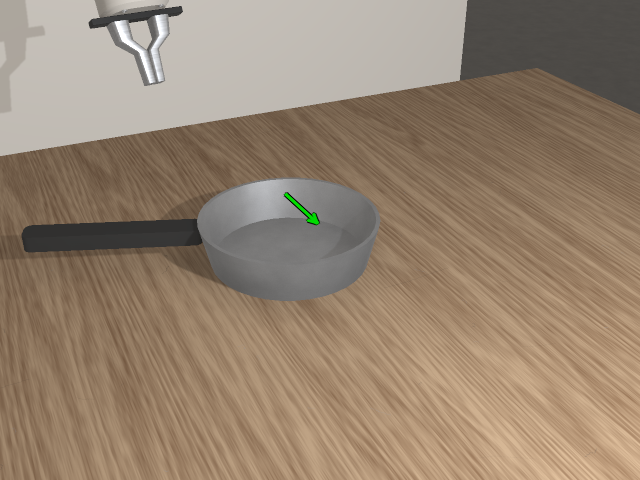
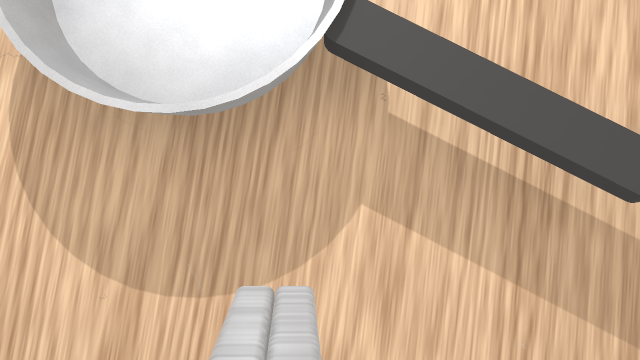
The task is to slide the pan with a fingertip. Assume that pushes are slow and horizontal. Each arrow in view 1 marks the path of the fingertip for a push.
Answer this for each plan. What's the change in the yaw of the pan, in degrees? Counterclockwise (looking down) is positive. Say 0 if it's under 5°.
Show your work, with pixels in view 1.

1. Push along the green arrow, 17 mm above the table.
Center of mass: (276, 244)
Path: (286, 194) to (317, 222)
Looking along the push, its line passes 46 mm left of the center of mass.
Pushing on the left turns it clockwise.
Answer: -25
